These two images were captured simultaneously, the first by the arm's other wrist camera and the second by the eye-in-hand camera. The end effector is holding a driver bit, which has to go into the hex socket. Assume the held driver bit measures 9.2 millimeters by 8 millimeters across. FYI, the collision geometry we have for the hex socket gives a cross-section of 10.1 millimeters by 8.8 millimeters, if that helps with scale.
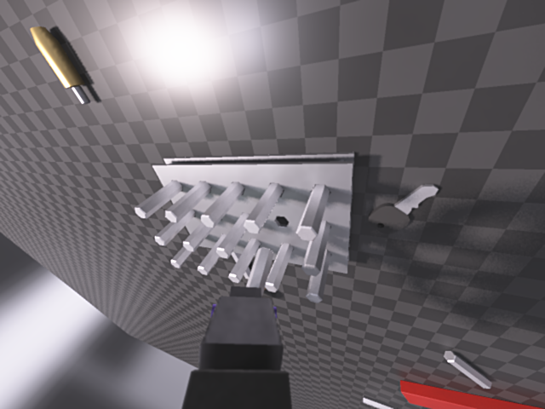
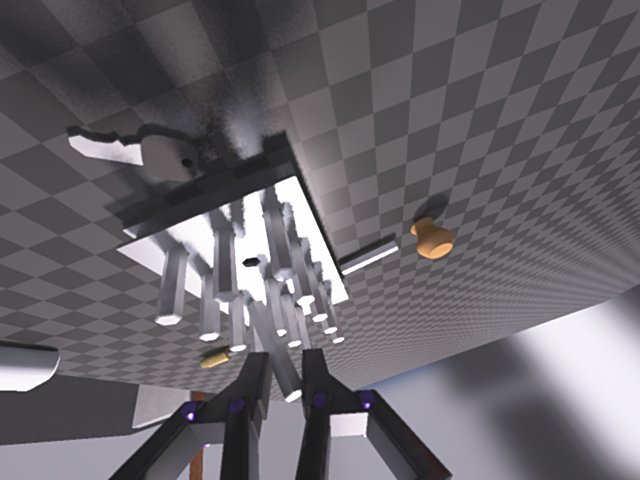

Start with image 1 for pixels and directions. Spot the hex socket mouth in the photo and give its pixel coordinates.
(281, 222)
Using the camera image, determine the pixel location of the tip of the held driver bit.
(266, 250)
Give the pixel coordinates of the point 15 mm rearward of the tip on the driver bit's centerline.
(258, 277)
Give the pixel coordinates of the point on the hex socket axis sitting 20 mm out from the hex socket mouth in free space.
(270, 244)
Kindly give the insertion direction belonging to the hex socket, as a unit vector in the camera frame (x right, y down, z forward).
[0.35, -0.59, 0.73]
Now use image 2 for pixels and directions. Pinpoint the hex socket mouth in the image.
(251, 262)
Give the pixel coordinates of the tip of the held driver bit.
(255, 305)
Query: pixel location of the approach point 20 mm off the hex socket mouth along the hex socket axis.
(254, 295)
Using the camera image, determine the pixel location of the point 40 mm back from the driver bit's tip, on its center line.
(291, 386)
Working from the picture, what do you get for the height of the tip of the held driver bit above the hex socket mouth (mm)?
25.1 mm
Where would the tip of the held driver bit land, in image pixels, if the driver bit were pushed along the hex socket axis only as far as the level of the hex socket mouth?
(250, 263)
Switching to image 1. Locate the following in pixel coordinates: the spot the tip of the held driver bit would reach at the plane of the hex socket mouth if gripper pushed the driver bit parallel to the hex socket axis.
(280, 221)
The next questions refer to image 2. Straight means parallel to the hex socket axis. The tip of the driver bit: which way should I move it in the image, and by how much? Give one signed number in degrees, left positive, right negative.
-14°
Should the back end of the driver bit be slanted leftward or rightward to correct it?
It should be slanted leftward.
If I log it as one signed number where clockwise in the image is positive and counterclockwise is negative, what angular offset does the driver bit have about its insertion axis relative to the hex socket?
13°
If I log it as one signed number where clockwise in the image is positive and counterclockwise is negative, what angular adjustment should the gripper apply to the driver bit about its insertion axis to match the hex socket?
-13°
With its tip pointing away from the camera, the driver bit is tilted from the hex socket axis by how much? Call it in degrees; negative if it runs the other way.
8
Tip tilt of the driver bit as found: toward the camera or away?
As found, the tip is tilted 8° away from the camera.
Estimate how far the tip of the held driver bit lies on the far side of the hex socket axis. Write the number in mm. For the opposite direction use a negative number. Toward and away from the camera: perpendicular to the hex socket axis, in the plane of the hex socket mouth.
0.7
